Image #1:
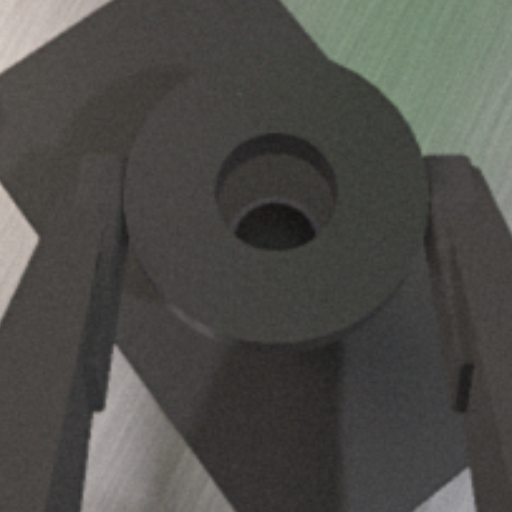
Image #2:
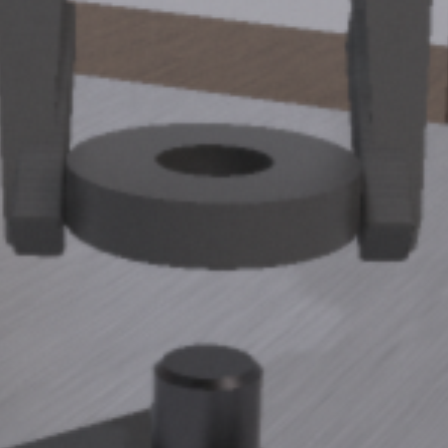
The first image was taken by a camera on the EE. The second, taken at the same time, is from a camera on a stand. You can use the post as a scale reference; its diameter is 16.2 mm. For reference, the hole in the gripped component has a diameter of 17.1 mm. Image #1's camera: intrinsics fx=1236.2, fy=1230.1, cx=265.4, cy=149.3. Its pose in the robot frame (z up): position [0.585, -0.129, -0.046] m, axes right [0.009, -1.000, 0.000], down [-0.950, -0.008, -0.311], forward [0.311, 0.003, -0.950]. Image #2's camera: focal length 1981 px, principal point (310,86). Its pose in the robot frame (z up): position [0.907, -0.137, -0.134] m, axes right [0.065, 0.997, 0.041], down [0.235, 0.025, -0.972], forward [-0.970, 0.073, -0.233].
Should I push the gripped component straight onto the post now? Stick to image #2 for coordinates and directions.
Yes. It's lined up and straight, so slide it straight on.
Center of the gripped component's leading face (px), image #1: (275,209)
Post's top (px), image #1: (275,242)
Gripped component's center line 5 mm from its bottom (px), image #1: (276,200)
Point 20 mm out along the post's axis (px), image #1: (276,210)
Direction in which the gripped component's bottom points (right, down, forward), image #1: [0.00, 0.31, 0.95]
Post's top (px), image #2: (208,361)
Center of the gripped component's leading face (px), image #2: (212,223)
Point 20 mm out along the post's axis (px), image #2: (212,232)
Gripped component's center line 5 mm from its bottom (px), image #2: (213,190)
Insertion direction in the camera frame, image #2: [-0.04, 0.97, 0.23]
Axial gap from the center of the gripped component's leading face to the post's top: 21.3 mm
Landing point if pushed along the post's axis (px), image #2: (208,360)
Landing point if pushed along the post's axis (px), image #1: (274,243)
